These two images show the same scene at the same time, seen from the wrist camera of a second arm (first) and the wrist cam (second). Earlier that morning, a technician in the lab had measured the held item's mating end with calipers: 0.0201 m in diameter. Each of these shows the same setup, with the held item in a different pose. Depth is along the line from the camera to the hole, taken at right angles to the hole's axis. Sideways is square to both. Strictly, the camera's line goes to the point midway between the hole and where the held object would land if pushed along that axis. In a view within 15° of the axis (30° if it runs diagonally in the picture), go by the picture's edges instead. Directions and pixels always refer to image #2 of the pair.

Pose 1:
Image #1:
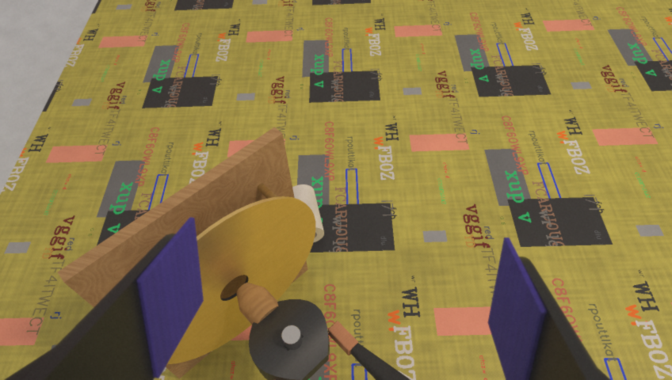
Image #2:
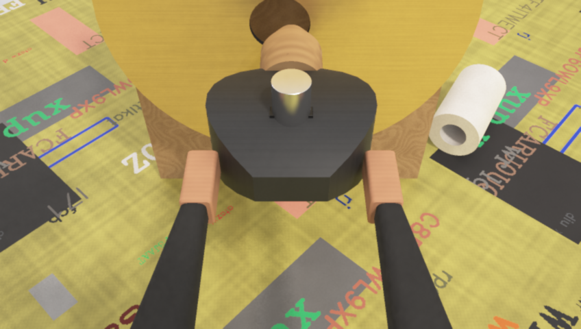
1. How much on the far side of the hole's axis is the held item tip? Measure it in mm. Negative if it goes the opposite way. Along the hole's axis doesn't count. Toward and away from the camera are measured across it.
3.4

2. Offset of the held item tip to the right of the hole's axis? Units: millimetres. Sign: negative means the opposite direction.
4.0

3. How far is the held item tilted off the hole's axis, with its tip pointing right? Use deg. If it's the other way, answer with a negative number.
0

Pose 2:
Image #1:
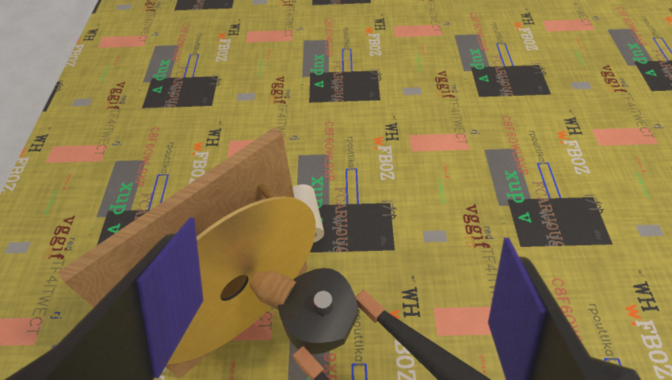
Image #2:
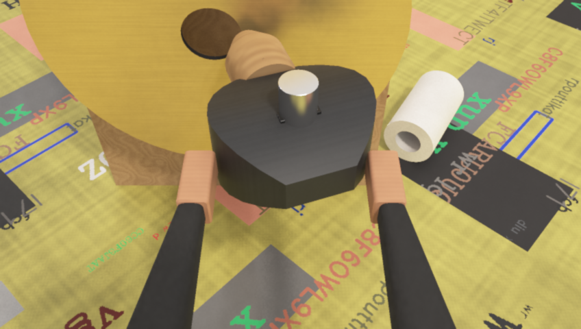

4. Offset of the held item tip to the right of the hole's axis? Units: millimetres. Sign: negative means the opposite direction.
12.0

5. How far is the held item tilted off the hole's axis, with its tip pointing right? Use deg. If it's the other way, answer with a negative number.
-19

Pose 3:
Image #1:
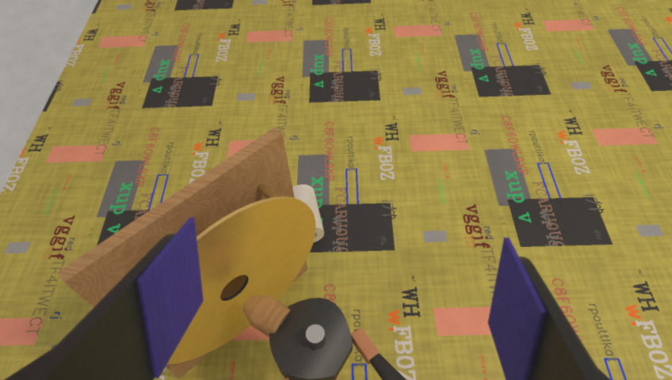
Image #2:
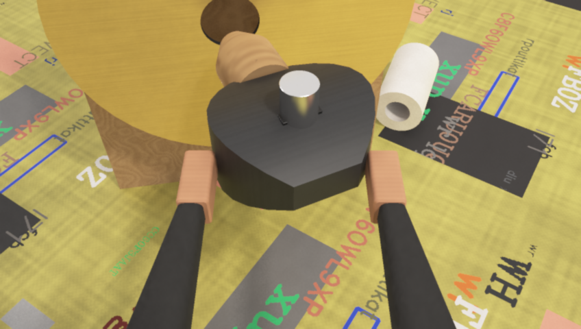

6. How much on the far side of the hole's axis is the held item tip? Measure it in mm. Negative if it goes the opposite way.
0.0

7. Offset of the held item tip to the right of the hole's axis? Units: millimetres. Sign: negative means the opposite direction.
0.0

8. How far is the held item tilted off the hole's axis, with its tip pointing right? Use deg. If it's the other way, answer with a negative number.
-15

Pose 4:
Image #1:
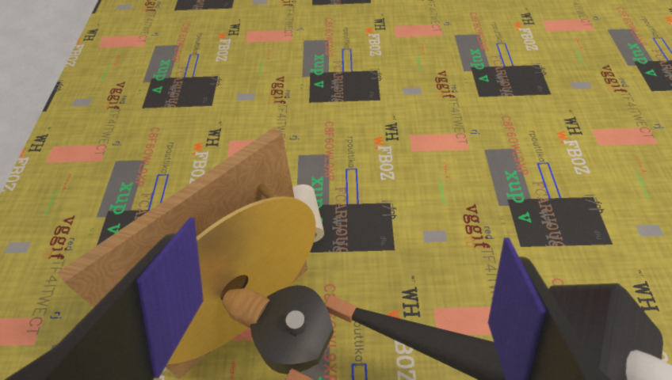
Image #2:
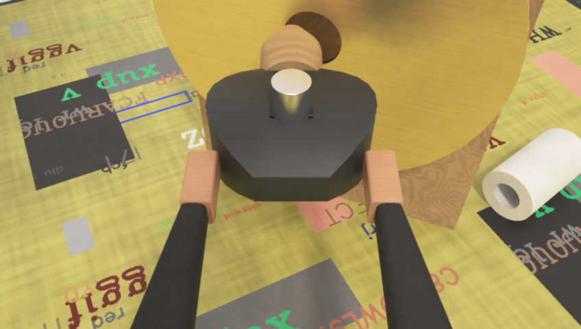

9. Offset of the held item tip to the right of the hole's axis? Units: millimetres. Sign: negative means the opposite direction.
-6.3

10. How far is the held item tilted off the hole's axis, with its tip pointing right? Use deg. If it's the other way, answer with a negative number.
-19

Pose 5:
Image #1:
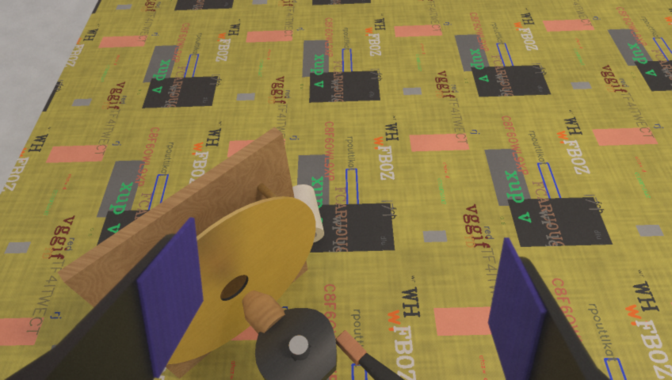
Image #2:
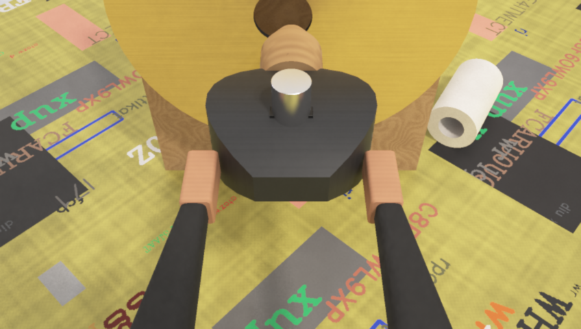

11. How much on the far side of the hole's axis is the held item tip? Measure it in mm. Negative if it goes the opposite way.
1.5

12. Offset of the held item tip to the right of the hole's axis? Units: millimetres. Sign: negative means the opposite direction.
3.0

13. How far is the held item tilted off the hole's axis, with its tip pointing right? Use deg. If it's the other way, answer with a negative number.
0
